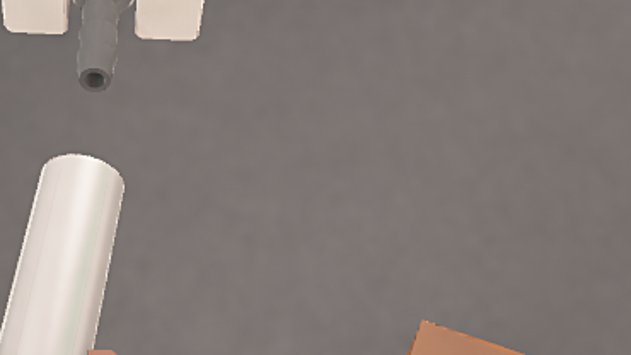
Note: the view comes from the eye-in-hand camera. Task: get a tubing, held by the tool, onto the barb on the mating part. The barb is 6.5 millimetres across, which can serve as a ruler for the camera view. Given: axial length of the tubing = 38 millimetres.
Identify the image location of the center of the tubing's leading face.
(83, 179)

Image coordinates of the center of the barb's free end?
(94, 80)

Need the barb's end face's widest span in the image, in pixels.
32

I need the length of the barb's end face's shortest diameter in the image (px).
24

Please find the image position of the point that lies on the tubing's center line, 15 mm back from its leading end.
(62, 272)

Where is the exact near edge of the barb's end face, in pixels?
(95, 68)

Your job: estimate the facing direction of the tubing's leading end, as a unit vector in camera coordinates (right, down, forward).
[0.20, -0.76, 0.61]

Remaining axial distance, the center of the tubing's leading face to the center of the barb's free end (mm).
25 mm

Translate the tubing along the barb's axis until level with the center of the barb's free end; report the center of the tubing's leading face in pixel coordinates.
(94, 59)

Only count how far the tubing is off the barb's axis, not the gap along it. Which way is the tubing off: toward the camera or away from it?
Toward the camera, 4 mm.

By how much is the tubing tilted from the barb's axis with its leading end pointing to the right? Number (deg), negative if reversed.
6.1

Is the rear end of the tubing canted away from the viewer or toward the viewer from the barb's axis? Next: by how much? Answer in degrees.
7.9° away

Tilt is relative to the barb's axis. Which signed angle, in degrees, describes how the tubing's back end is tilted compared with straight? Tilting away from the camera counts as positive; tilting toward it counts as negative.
+7.9°
